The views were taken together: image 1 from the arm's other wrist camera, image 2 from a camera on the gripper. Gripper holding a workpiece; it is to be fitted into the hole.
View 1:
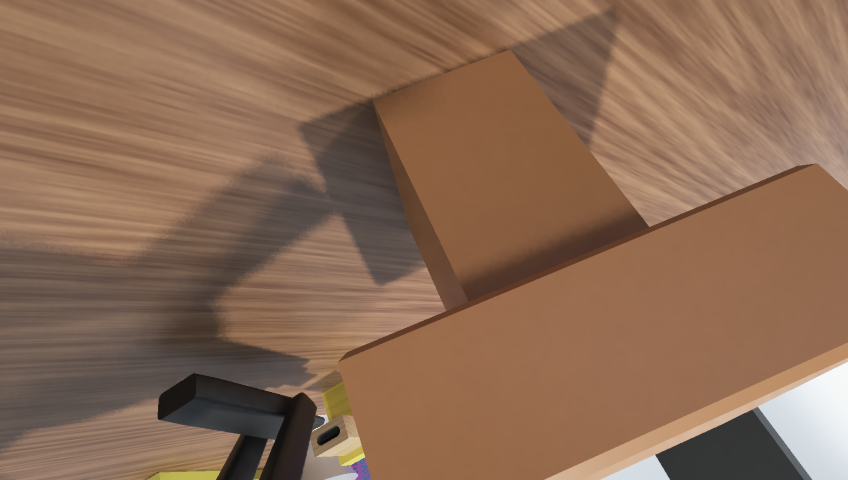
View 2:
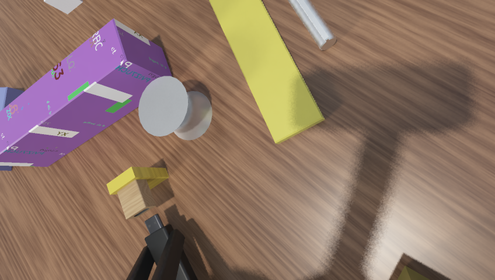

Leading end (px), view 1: (314, 425)
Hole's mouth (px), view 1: (328, 435)
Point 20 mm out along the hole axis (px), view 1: (280, 435)
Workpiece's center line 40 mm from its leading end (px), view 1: (197, 400)
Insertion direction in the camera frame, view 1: [0.47, 0.34, 0.82]
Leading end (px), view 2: (151, 217)
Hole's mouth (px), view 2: (141, 212)
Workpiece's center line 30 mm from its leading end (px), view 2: (179, 276)
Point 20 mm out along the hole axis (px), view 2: (156, 253)
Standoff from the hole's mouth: 0.35 cm
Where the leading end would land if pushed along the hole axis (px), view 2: (148, 210)
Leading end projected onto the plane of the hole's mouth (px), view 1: (322, 425)
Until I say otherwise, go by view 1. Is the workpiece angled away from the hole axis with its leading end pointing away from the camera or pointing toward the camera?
Toward
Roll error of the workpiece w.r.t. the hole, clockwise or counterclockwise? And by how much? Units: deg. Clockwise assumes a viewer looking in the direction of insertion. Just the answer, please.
Clockwise, 1.5°
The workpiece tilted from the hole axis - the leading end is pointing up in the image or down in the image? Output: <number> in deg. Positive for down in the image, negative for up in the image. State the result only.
6.3
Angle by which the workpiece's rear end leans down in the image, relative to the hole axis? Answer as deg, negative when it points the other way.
-6.3
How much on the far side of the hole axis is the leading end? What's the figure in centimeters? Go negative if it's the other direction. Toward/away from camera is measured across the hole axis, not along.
0.26
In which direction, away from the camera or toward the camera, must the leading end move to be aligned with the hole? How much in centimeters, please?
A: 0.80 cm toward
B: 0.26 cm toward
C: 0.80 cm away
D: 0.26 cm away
B
